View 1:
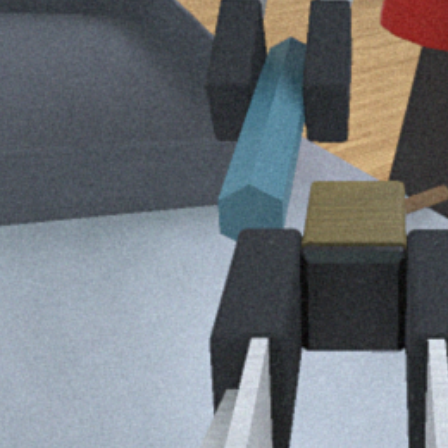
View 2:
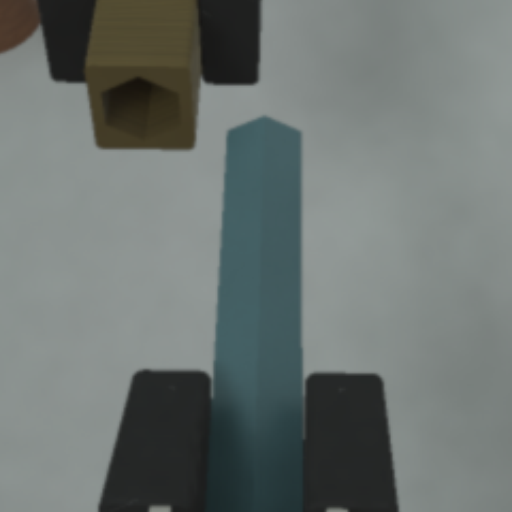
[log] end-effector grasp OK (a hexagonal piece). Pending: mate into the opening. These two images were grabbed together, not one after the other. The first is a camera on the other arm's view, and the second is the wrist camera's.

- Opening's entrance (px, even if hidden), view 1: [357, 227]
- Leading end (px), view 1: [250, 217]
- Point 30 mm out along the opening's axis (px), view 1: [361, 160]
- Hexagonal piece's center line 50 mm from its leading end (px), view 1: [276, 119]
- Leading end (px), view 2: [264, 146]
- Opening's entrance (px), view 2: [141, 109]
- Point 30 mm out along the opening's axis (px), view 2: [124, 244]
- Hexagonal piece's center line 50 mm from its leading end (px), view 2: [257, 399]
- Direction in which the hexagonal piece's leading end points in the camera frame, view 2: [-0.01, -0.74, 0.67]
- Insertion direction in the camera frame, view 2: [-0.01, -0.74, 0.67]
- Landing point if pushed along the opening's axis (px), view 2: [265, 117]
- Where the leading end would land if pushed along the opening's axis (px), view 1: [246, 234]
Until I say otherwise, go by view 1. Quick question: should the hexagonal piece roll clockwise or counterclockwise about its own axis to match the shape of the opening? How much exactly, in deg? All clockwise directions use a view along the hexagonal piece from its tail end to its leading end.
0°
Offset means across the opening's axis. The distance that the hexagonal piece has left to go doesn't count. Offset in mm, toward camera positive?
-4.9 mm
